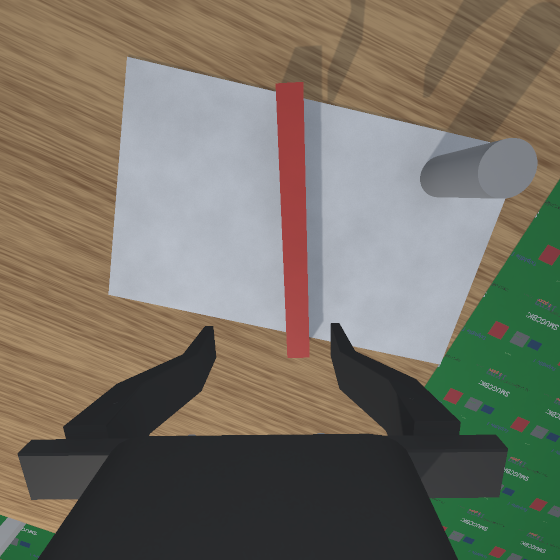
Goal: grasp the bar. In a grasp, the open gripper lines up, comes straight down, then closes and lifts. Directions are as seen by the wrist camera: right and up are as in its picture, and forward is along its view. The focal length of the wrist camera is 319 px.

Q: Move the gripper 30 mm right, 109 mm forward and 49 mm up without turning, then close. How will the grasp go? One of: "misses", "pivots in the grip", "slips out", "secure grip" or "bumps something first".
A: secure grip
